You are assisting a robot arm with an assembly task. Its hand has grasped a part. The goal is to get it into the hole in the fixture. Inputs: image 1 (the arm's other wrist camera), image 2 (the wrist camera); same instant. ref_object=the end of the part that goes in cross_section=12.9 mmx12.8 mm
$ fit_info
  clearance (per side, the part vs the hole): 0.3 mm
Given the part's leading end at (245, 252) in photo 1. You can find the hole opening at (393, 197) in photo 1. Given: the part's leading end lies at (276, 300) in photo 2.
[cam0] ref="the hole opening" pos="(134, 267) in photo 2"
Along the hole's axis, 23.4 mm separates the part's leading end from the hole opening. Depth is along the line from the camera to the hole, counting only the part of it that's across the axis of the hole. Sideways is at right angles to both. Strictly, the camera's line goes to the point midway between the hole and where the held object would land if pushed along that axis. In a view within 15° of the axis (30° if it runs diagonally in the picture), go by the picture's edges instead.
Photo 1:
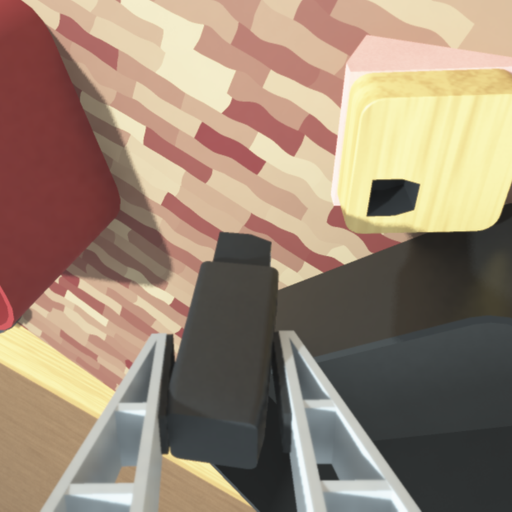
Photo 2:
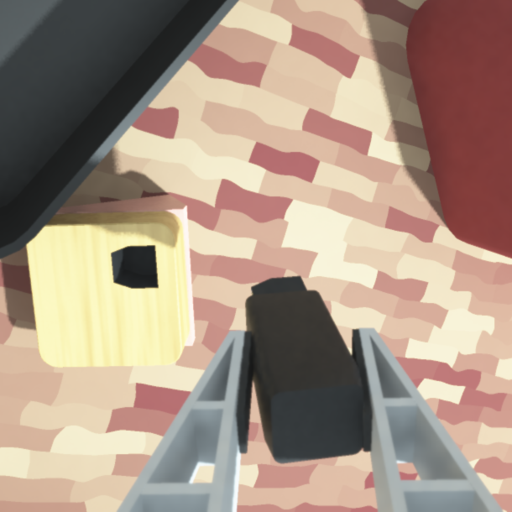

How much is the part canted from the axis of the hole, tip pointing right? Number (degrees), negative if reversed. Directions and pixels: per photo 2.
-9.8
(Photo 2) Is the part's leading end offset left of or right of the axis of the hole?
right
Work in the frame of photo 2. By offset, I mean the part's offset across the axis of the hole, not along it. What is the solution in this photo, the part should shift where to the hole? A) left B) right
A
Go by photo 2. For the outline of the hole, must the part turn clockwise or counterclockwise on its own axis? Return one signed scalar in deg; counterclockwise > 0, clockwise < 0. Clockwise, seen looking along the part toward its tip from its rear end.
0.0
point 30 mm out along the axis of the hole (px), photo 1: (423, 273)
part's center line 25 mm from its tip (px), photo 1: (232, 326)
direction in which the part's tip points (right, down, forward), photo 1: [0.18, -0.57, 0.80]
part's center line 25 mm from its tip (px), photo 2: (292, 346)
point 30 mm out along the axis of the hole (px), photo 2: (103, 305)
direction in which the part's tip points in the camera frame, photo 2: [-0.14, -0.24, 0.96]
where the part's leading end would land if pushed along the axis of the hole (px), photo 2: (278, 270)
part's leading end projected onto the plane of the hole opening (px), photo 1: (241, 196)
